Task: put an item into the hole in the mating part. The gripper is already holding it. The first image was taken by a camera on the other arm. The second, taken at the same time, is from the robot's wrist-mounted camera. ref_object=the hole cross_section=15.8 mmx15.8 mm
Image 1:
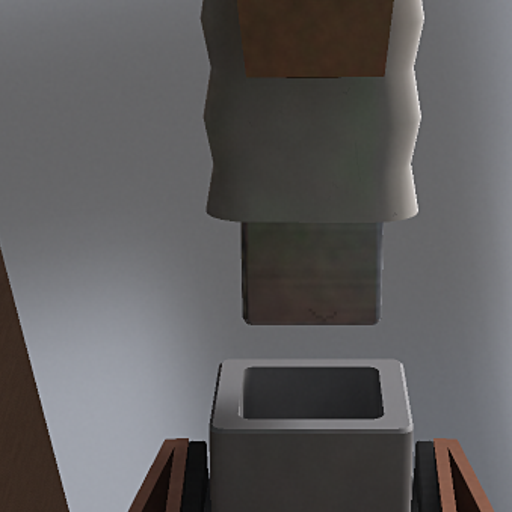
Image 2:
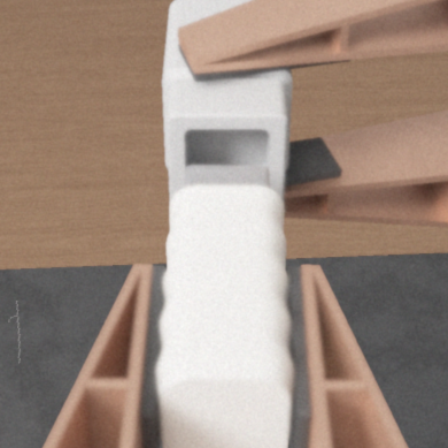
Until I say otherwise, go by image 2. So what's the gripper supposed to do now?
It's lined up and straight, so guide it straight in.
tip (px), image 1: (311, 304)
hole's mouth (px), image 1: (311, 391)
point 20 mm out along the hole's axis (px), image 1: (311, 217)
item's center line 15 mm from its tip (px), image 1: (312, 168)
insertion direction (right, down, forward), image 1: [0.00, 0.92, 0.40]
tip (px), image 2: (227, 197)
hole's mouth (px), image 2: (227, 165)
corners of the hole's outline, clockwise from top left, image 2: (183, 128), (270, 129), (268, 199), (185, 199)
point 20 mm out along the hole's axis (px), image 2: (226, 231)
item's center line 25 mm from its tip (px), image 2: (226, 289)
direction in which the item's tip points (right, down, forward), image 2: [0.01, -0.64, 0.77]
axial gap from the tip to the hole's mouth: 10.3 mm
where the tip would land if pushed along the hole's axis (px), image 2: (227, 164)
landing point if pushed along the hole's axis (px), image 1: (311, 391)
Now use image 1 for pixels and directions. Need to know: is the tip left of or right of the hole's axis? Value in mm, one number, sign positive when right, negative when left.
+0.1
